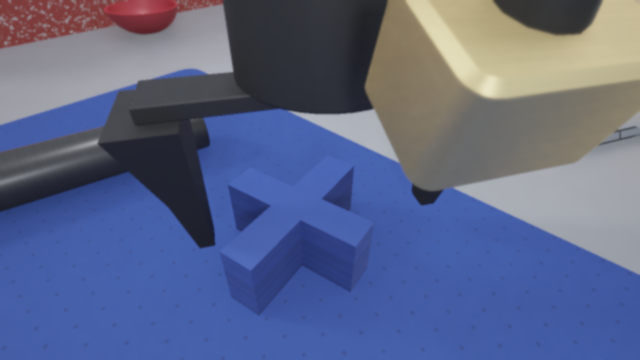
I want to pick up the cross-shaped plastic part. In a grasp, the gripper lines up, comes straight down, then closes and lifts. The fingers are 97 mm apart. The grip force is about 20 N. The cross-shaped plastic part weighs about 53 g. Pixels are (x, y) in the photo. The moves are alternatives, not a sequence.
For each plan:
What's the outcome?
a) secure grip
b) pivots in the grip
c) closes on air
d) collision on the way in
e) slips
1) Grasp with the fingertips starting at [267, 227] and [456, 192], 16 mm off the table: d
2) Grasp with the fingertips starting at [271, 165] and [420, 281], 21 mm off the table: a
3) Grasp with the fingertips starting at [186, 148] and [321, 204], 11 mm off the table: d
